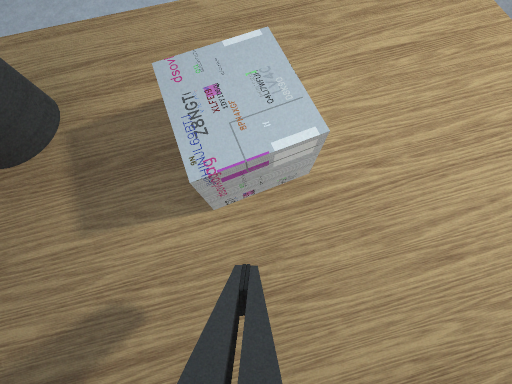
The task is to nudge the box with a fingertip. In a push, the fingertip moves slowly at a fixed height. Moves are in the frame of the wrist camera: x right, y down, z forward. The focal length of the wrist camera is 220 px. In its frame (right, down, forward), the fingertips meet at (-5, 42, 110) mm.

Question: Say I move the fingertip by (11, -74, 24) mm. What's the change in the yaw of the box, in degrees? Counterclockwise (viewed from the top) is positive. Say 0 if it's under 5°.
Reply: 10

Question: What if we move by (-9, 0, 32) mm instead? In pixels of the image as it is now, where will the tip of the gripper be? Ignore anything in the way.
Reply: (235, 257)

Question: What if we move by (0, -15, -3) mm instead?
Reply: (246, 248)

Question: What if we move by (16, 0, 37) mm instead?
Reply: (273, 255)

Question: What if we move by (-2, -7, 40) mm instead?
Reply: (246, 243)

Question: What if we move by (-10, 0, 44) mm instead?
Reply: (235, 252)

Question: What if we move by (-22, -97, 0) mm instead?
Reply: (203, 83)

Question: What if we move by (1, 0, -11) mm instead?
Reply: (249, 285)
